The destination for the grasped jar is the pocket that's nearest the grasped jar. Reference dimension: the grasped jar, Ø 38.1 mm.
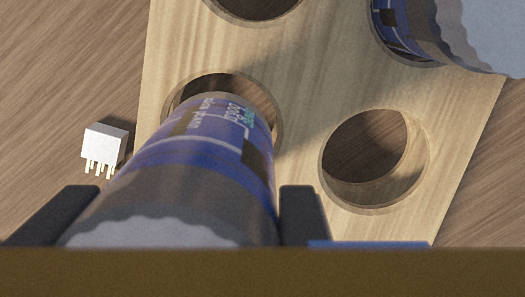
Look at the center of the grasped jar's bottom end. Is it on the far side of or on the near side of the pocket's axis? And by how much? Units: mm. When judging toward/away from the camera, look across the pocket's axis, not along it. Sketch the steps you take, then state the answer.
Leading end at (218, 143), pocket at (221, 130)
Gap along the axis ≈ 9.5 mm
Pushed straight in, it lands at (221, 134)
Its miss has a component of 4.1 px to the far side
Scale that way ≈ 2.51 px/mm
Offset = 4.1 / 2.51 = 1.6 mm
=> far side, 1.6 mm

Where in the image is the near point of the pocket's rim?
(239, 77)

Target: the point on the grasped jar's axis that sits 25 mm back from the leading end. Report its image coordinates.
(209, 172)

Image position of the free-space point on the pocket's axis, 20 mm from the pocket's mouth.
(215, 149)

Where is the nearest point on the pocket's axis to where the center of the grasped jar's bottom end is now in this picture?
(218, 138)

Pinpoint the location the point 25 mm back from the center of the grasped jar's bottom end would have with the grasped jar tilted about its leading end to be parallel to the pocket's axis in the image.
(209, 172)
